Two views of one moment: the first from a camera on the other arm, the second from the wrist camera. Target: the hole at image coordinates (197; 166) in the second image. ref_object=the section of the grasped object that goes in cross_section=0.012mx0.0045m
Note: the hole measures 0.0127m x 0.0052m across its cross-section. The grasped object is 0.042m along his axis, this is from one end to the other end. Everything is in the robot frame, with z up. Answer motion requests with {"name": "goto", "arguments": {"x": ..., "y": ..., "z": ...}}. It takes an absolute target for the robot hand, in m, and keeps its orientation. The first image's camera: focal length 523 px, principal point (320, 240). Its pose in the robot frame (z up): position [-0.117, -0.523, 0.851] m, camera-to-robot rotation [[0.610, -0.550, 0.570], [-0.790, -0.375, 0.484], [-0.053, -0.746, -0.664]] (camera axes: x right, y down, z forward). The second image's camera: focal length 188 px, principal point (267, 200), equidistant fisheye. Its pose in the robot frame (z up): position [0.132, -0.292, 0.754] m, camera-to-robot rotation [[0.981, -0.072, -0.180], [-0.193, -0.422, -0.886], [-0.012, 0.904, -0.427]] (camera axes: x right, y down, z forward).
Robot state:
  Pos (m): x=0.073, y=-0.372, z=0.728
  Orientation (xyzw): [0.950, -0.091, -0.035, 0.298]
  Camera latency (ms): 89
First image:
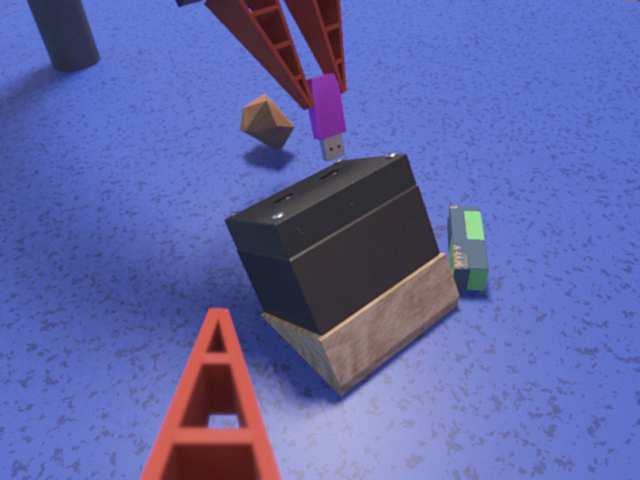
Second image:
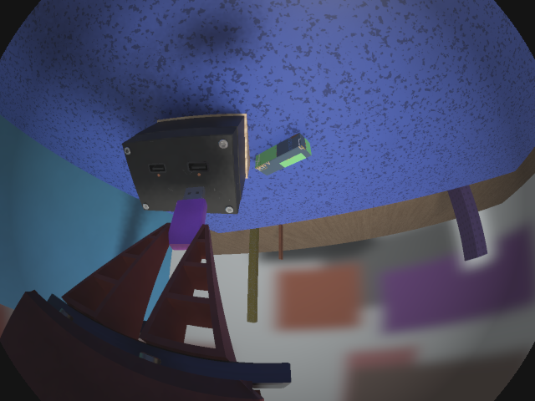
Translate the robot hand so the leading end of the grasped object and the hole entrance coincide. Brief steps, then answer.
Now at x=0.073, y=-0.372, z=0.728
Move by x=0.002, y=0.006, z=-0.013
x: 0.073 + 0.002 = 0.075
y: -0.372 + 0.006 = -0.366
z: 0.728 - 0.013 = 0.715
So: {"name": "goto", "arguments": {"x": 0.075, "y": -0.366, "z": 0.715}}
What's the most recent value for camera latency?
89 ms
